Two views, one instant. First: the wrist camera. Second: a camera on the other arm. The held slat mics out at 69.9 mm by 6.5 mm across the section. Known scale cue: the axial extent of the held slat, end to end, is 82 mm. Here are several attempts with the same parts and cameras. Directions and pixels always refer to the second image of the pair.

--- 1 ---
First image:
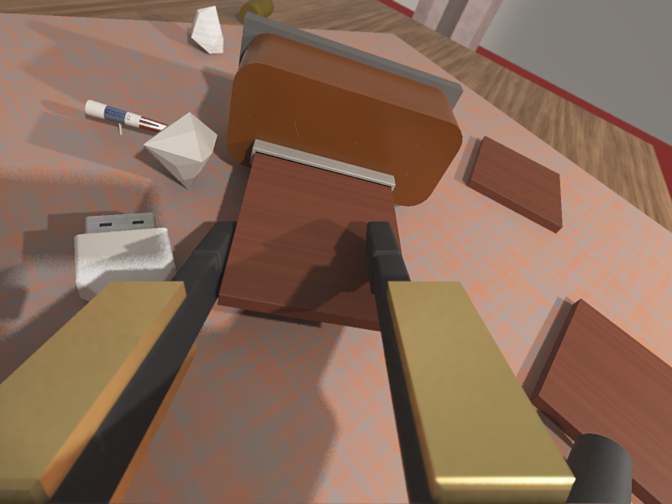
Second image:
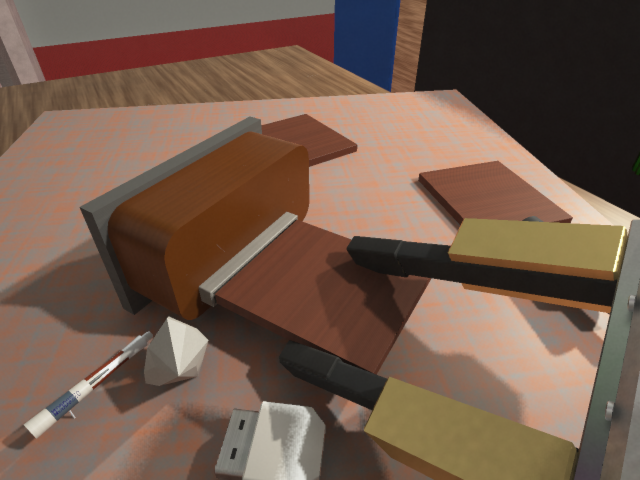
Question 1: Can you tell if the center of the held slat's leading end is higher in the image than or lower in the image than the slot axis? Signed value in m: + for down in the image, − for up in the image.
0.0000
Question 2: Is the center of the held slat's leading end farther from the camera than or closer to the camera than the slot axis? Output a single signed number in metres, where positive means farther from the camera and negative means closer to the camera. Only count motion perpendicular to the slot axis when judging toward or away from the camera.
-0.0001
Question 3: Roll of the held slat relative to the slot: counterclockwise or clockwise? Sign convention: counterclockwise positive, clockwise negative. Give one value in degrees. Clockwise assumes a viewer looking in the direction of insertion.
0
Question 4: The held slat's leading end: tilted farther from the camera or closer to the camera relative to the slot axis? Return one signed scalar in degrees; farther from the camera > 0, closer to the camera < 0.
0
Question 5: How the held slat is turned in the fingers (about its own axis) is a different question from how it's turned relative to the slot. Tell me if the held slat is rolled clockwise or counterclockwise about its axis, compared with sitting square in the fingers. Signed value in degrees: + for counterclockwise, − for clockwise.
-18
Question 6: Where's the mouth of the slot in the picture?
[259, 257]
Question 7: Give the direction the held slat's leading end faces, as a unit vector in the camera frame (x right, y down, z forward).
[-0.85, -0.32, 0.41]

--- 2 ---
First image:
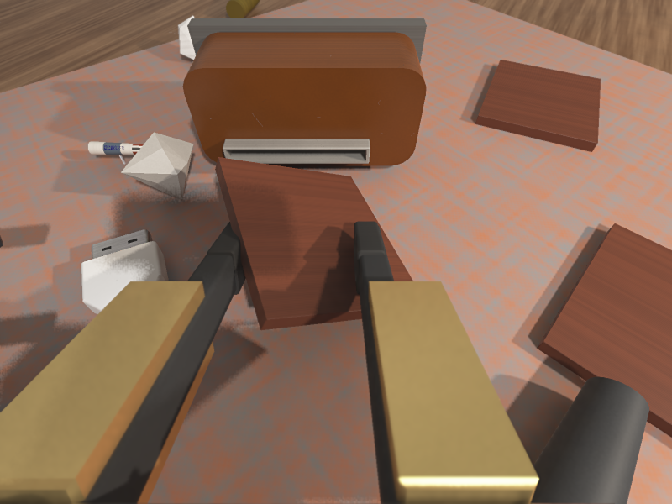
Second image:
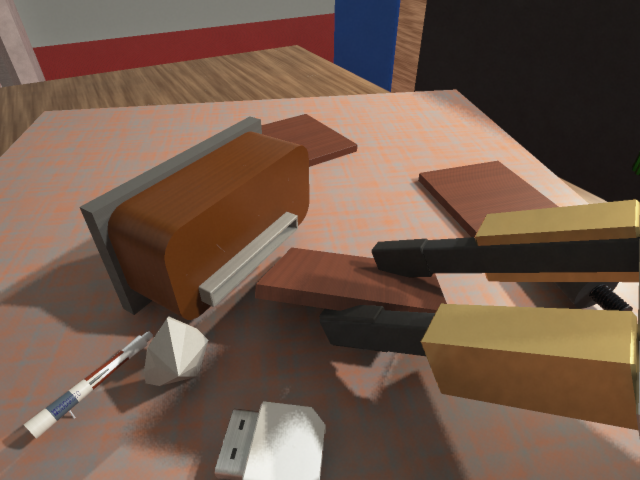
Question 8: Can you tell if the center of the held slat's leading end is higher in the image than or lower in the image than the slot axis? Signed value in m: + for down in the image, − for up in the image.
0.0023
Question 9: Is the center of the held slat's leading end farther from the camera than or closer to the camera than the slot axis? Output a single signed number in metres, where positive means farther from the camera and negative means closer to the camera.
-0.0018
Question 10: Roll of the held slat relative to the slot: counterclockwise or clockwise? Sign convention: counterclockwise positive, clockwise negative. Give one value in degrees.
-26
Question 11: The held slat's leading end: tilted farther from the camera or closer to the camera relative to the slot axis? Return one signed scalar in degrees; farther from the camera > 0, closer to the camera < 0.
-15
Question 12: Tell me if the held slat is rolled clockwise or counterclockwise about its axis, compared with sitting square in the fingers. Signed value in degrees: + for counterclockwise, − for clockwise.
-26
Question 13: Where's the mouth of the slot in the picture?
[259, 257]
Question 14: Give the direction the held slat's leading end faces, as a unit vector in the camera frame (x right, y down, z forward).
[-0.98, -0.13, 0.13]

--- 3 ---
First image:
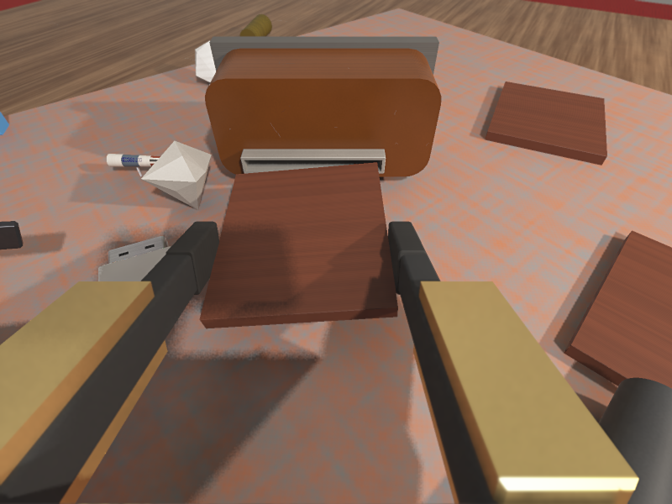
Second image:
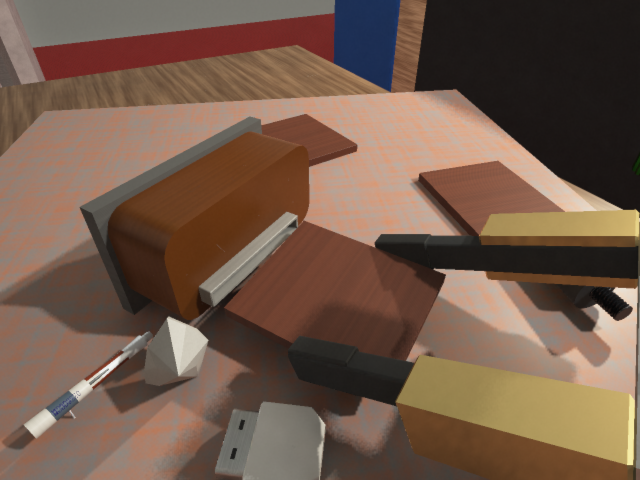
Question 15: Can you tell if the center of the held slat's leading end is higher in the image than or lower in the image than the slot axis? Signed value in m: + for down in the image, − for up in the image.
0.0015
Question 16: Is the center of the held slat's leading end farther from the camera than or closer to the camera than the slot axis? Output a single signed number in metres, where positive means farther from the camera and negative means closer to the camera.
-0.0027
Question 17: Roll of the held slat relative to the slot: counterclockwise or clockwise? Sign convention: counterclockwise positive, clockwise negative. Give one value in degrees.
5
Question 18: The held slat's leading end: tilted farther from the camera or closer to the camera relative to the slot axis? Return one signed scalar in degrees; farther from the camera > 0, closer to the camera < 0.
-2
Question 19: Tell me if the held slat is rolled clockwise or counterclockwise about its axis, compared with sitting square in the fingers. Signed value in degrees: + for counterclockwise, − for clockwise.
5
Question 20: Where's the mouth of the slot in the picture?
[259, 257]
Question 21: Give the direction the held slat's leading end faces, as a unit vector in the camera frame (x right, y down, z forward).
[-0.86, -0.34, 0.37]

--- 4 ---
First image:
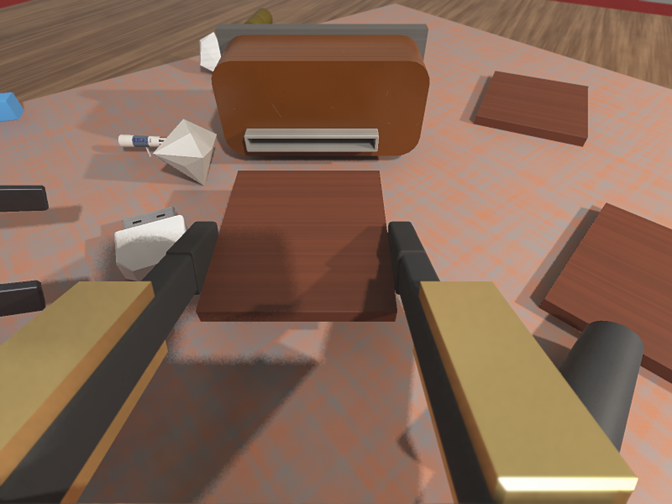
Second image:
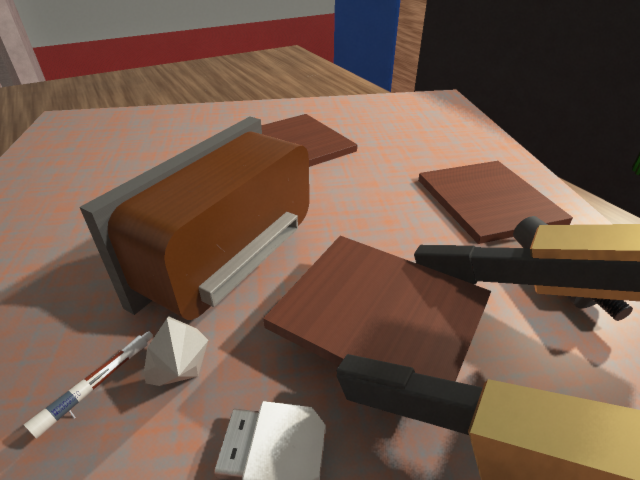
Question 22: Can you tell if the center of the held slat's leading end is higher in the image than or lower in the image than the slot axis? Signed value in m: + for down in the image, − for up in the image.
0.0000
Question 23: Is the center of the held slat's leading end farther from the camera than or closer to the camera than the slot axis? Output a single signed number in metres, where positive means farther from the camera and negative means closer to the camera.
0.0000
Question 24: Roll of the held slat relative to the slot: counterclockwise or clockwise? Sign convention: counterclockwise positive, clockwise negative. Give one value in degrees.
0
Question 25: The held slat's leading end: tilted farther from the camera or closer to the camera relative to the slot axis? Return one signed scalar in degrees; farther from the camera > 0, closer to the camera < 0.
0
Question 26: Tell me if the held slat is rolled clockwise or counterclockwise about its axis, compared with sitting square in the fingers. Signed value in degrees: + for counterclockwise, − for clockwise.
0
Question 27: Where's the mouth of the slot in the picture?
[259, 257]
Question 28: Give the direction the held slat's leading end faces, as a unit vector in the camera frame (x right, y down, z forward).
[-0.85, -0.32, 0.41]
